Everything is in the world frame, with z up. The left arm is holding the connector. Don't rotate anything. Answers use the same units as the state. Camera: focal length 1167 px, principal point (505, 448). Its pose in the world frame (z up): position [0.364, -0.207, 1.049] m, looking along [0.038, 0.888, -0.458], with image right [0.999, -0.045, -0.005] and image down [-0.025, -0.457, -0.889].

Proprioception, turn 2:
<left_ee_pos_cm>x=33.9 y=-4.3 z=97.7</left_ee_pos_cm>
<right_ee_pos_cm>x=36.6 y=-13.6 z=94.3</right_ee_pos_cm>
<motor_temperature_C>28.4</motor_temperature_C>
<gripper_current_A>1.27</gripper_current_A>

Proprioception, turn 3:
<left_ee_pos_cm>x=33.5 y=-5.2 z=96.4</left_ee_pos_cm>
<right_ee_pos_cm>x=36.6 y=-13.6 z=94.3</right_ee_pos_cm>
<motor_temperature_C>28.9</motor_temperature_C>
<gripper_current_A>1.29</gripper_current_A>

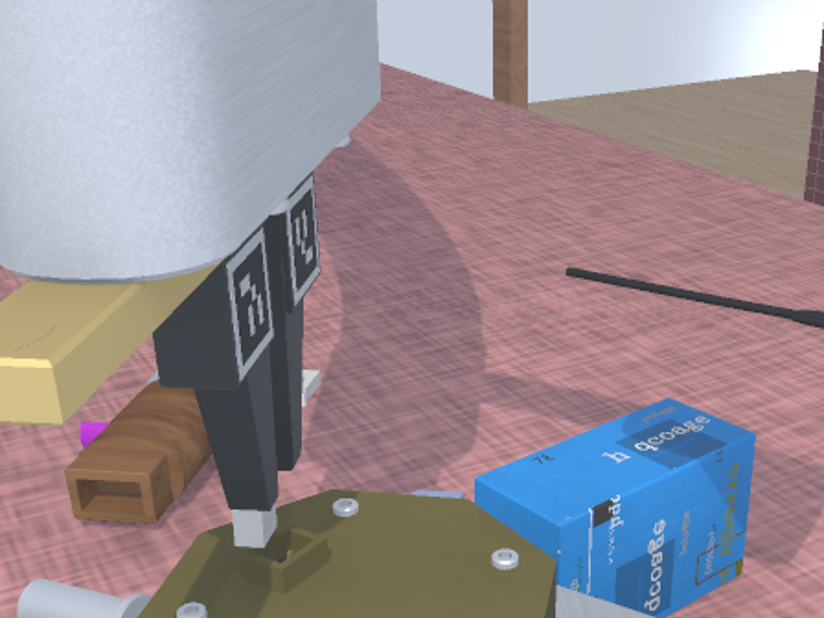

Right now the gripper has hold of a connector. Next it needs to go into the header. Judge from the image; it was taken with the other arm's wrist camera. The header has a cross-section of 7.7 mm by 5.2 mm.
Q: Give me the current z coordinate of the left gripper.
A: 96.4 cm

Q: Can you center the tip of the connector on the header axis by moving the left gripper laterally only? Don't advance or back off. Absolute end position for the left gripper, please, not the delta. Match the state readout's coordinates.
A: x=34.0 y=-5.4 z=96.4

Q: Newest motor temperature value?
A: 28.9 C
